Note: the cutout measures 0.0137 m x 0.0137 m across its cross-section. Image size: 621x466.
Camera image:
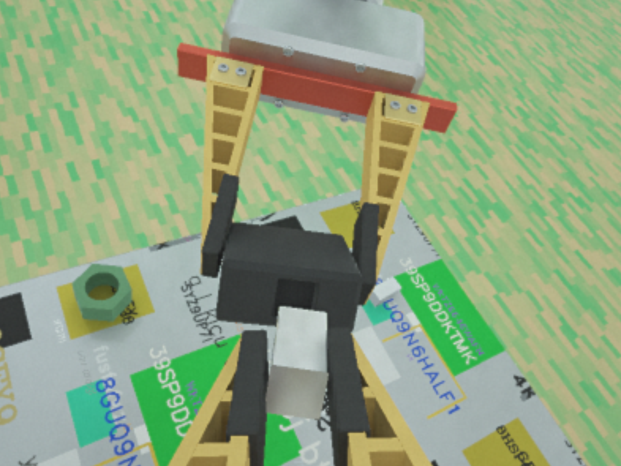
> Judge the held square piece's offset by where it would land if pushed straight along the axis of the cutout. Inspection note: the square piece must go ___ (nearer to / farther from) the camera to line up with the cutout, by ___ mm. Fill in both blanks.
Farther from, 4.2 mm
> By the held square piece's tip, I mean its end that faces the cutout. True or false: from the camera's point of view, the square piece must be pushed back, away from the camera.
True
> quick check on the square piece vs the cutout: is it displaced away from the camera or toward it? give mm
toward the camera, 4.2 mm
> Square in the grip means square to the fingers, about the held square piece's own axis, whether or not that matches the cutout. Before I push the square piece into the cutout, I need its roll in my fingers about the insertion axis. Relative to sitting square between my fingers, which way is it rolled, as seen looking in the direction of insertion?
Clockwise
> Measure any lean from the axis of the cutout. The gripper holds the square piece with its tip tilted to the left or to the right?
The tip is tilted to the right.
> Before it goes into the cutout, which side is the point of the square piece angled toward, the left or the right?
It's angled toward the right.
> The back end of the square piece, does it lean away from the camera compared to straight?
Yes
